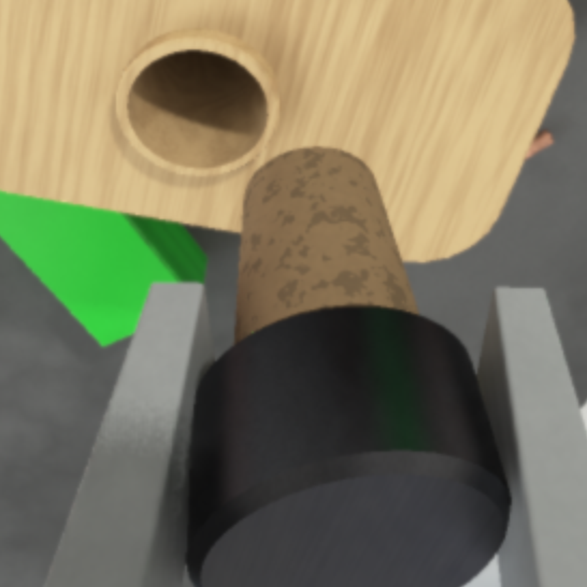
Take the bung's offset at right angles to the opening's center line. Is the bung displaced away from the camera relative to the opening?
No
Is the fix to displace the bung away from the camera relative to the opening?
Yes
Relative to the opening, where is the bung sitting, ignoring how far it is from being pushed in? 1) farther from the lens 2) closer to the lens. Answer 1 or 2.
2
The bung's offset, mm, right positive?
14.4 mm
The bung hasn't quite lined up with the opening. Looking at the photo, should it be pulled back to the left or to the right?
It should be pulled back to the left.
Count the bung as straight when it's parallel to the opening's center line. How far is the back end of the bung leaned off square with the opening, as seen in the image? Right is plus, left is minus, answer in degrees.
5.2°
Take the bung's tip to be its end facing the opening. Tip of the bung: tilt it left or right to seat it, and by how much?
Right by 5.2°
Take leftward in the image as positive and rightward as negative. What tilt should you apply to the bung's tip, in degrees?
-5.2°
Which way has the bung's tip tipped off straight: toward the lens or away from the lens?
Toward the lens, by 5.7°.
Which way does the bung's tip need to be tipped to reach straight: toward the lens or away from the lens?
Away from the lens, by 5.7°.
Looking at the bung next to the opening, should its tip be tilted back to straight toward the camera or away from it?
Its tip should be tilted back away from the camera.
